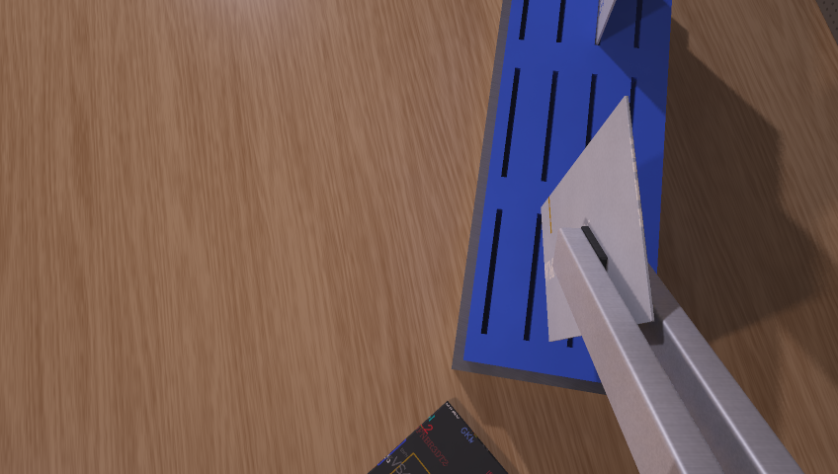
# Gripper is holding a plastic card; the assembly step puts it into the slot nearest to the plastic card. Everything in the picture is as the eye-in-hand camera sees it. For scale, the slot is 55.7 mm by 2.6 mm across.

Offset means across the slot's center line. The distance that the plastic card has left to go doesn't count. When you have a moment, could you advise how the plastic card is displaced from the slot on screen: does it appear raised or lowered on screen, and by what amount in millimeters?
Lowered, 1 mm
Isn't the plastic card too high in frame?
No
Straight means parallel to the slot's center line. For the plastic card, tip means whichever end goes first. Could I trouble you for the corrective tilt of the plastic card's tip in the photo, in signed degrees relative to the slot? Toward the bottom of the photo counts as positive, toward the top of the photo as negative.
-1.7°
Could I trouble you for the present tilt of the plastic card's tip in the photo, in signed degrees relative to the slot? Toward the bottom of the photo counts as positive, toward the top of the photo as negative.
+1.7°
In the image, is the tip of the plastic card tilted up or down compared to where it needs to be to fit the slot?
down
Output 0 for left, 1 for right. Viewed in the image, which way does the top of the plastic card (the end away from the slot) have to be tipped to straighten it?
0
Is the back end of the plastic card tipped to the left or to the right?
right
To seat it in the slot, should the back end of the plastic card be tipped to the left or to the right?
left
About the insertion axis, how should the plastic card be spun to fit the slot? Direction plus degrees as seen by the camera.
CW 8.8°
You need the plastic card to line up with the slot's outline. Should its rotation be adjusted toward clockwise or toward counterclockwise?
It should be adjusted toward clockwise.
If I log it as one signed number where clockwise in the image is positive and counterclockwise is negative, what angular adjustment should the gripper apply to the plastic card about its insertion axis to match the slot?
8.8°
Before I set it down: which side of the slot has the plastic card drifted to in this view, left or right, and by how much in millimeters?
Right, 3 millimeters
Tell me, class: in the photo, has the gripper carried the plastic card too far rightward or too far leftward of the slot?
It has carried it too far rightward.
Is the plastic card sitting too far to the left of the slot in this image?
No
